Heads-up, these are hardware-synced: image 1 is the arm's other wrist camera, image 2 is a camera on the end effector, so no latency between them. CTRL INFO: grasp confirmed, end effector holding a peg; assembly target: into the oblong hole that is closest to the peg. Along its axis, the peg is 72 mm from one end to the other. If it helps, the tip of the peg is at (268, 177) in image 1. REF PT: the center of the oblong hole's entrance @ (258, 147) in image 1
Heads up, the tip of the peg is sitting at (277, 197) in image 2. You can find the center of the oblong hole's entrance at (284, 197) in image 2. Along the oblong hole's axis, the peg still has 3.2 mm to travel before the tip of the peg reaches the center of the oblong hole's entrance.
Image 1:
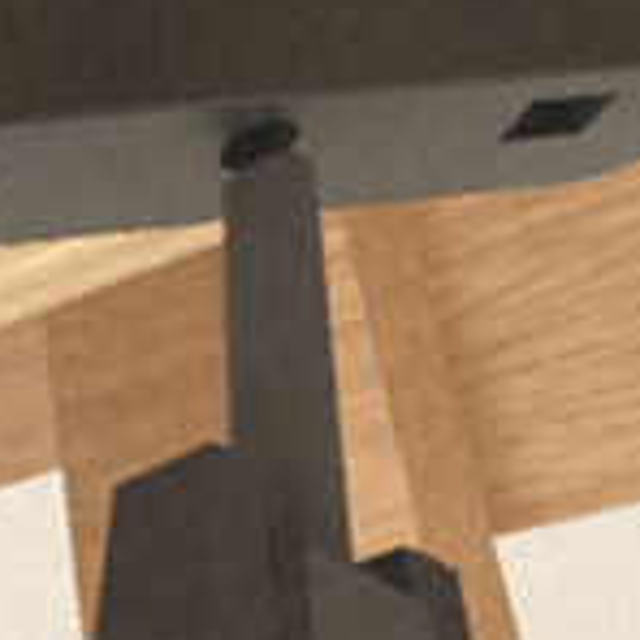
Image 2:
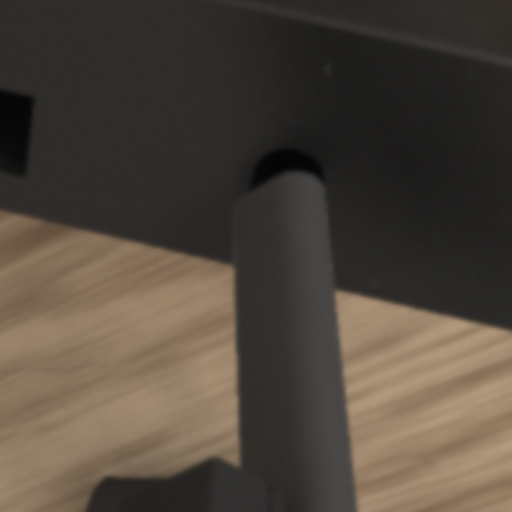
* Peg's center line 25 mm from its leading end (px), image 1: (279, 359)
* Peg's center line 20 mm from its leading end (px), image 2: (286, 334)
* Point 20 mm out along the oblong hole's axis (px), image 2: (266, 291)
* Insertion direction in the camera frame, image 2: [0.16, -0.42, 0.89]
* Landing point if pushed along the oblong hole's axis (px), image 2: (280, 183)
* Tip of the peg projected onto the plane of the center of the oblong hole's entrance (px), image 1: (262, 152)
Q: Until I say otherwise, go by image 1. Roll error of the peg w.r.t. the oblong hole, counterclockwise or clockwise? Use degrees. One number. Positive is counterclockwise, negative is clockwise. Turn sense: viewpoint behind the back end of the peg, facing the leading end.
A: -39
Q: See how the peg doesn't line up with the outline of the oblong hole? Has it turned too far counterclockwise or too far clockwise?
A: clockwise
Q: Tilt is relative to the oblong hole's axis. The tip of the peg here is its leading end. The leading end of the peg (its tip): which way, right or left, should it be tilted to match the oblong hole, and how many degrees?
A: Left, 7°
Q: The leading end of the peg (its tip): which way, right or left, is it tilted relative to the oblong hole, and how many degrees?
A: Right, 7°
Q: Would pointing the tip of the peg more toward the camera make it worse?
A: No
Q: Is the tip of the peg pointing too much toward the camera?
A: No
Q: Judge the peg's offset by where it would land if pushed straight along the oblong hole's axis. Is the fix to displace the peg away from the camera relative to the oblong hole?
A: No
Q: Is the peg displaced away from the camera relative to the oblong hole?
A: Yes
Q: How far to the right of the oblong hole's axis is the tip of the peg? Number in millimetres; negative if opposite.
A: 0.3
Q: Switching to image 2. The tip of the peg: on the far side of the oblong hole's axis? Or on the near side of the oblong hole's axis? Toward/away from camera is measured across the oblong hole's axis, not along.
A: Near side
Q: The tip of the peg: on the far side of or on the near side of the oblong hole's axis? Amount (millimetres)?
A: Near side, 1.8 mm
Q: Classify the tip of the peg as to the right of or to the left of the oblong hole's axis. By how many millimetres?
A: Left, 0.9 mm
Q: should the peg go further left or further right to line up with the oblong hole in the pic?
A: further right
